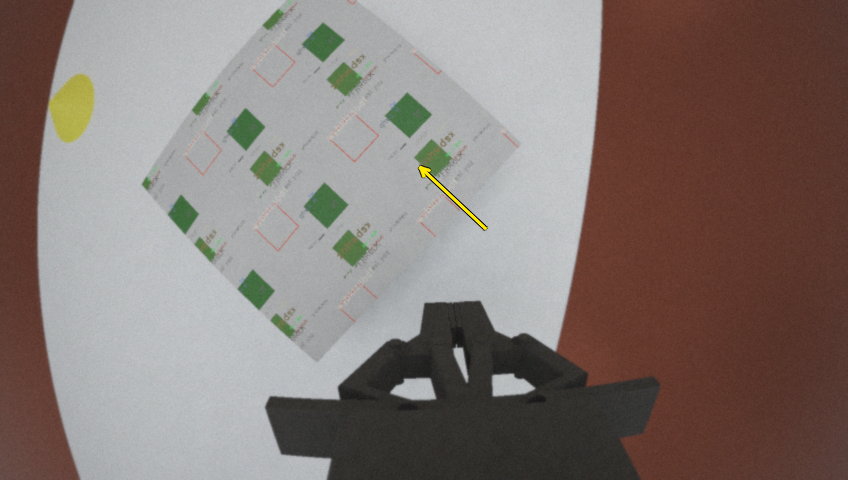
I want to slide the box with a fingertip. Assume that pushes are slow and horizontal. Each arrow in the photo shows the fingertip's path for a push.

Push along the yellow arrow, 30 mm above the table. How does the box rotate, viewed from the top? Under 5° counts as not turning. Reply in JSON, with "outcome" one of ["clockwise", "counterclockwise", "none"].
{"outcome": "counterclockwise"}
